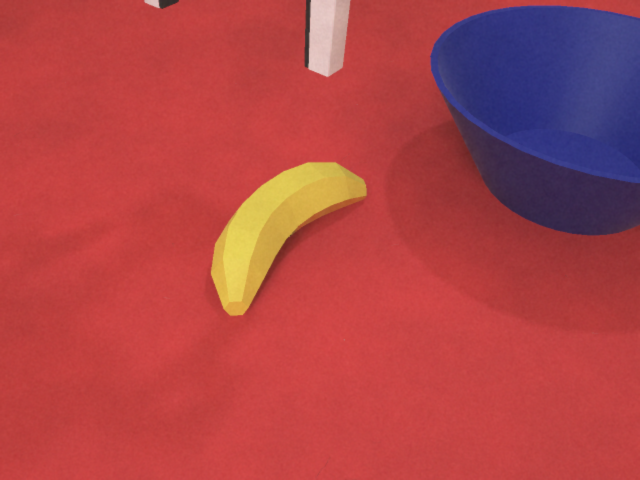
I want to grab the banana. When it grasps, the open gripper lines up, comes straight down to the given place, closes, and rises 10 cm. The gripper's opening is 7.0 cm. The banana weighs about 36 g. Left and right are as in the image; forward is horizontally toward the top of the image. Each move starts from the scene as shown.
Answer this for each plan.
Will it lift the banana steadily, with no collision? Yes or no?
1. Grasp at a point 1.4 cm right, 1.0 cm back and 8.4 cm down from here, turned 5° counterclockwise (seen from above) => Yes
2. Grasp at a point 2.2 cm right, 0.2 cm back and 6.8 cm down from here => No
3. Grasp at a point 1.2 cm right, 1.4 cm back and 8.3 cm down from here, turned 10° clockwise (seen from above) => Yes
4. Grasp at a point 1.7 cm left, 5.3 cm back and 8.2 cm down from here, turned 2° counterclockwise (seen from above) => No
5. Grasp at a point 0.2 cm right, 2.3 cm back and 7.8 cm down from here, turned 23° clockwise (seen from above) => No
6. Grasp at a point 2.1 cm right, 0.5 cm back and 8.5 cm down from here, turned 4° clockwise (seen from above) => Yes
